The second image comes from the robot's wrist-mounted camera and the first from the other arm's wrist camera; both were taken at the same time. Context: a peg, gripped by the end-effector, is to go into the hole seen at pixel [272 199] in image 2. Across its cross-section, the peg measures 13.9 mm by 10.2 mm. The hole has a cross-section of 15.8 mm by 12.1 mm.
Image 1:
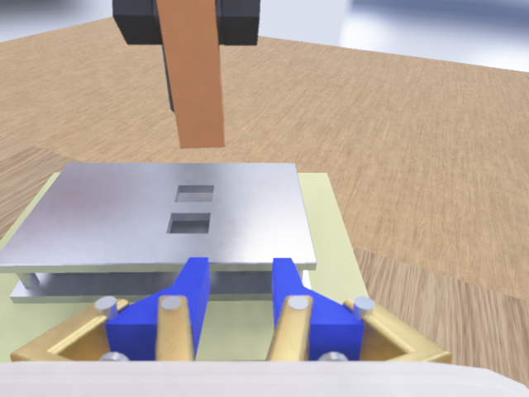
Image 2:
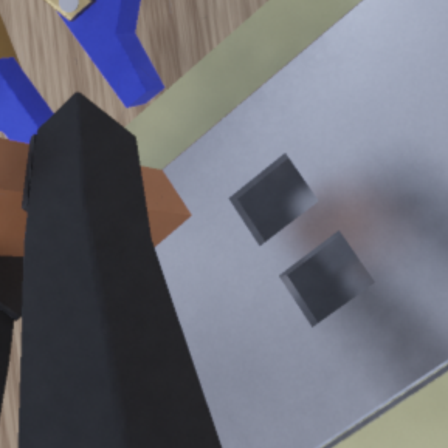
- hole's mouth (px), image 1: x=189, y=222
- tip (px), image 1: x=203, y=139
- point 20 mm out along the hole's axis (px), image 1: x=183, y=180
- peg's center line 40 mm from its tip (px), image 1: x=188, y=2
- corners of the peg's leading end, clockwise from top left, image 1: x=183, y=132, x=225, y=131, x=224, y=147, x=180, y=148
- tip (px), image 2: x=149, y=216
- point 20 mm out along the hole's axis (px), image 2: x=228, y=195
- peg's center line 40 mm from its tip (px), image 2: x=10, y=198
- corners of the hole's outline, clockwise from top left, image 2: x=228, y=198, x=285, y=152, x=318, y=200, x=259, y=246
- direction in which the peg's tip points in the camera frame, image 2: [0.54, 0.15, 0.83]
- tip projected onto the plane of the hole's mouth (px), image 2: x=240, y=220
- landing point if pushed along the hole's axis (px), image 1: x=210, y=224

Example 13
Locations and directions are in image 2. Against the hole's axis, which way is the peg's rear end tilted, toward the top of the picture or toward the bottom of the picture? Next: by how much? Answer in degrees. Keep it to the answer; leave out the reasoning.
up, 2°

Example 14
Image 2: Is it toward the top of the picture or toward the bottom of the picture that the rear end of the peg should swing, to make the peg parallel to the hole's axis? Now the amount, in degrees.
down, 2°

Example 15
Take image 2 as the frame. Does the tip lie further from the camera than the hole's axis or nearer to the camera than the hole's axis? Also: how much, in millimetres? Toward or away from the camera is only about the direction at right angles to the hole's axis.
further, 7 mm

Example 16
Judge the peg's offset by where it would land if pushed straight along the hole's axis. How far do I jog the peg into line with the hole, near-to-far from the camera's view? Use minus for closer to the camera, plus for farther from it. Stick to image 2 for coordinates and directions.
-7 mm

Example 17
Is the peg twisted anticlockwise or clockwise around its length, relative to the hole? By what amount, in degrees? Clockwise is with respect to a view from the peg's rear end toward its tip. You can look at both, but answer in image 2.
anticlockwise, 2°

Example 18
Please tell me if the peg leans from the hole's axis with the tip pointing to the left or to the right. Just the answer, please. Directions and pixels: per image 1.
right

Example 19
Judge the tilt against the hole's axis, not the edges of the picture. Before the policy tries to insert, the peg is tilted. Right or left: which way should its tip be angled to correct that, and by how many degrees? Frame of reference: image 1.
Left, 2 degrees
